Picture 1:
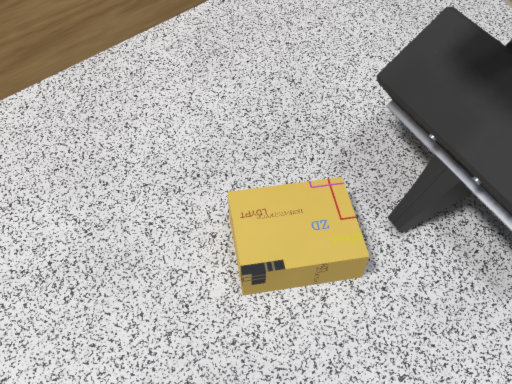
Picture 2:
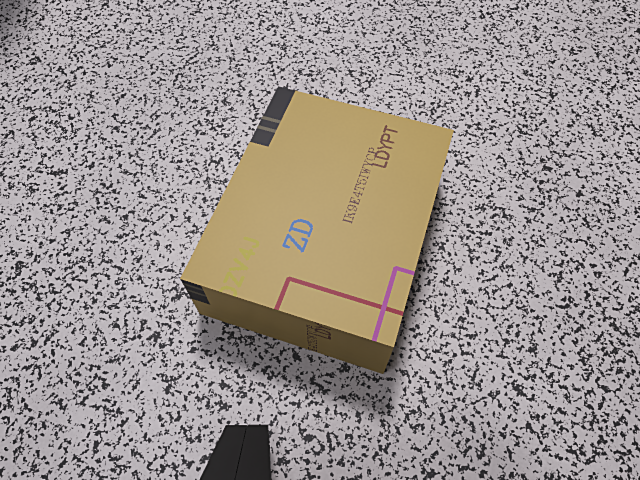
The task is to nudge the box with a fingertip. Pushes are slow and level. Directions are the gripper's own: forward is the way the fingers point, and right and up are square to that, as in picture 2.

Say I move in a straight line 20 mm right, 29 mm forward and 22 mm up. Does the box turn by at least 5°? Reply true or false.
true

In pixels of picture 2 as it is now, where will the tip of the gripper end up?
(328, 298)

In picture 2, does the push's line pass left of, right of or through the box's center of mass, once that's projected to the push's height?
Right of it

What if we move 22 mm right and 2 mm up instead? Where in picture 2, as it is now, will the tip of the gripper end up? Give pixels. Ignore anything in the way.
(338, 431)
